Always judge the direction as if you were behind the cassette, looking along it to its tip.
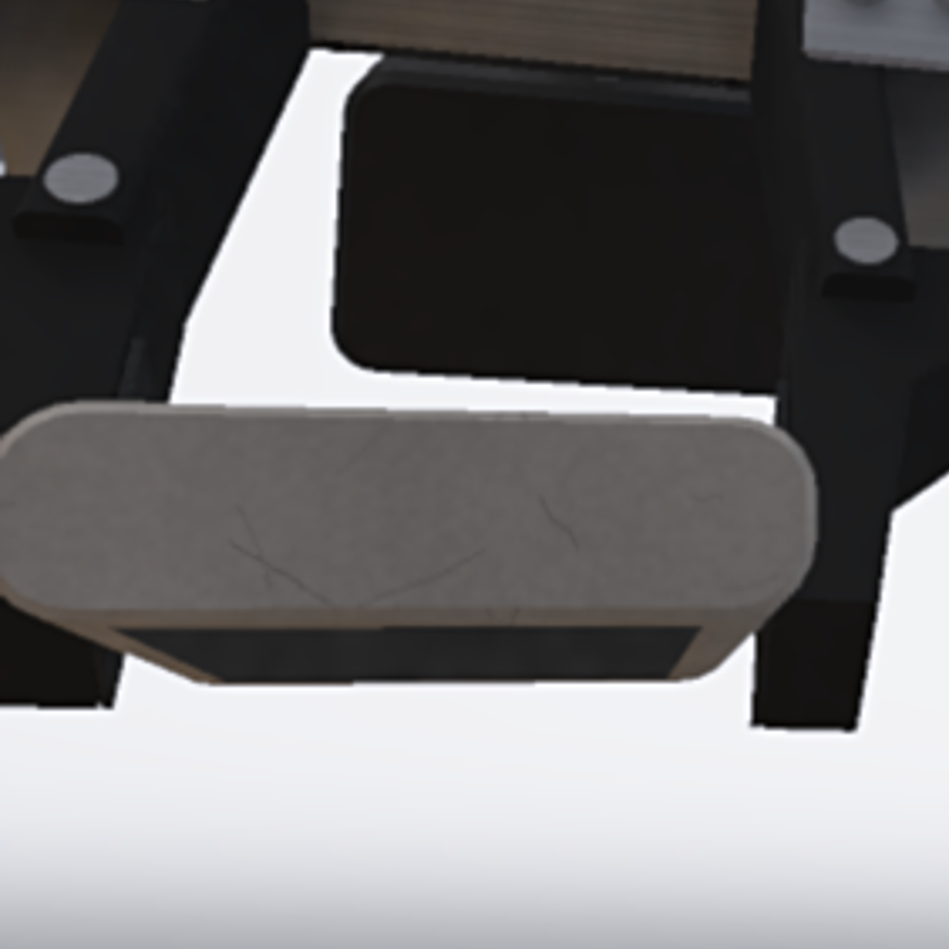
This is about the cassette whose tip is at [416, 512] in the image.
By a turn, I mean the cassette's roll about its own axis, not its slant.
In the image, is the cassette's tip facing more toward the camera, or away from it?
toward
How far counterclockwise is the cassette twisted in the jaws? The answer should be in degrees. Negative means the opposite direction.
-2.6
